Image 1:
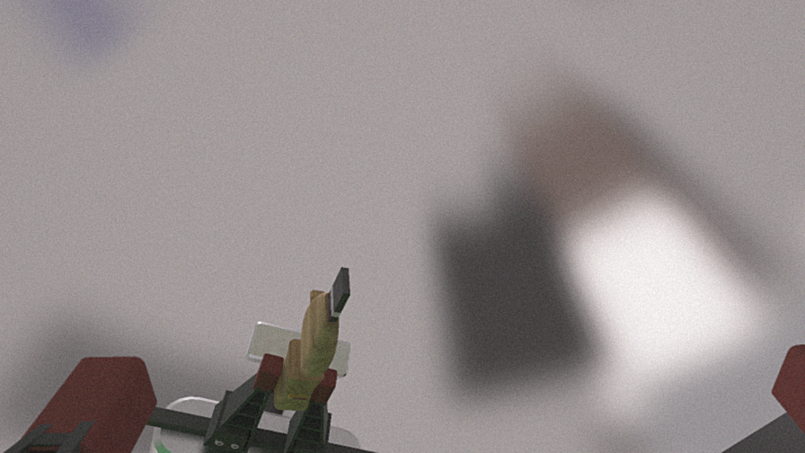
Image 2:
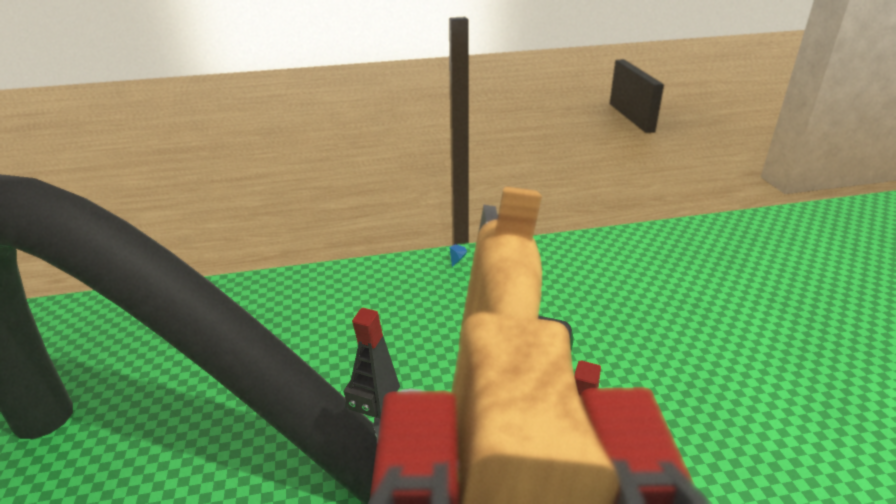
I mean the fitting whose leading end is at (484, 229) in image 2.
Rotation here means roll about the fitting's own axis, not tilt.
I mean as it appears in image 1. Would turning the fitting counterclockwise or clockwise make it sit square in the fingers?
clockwise
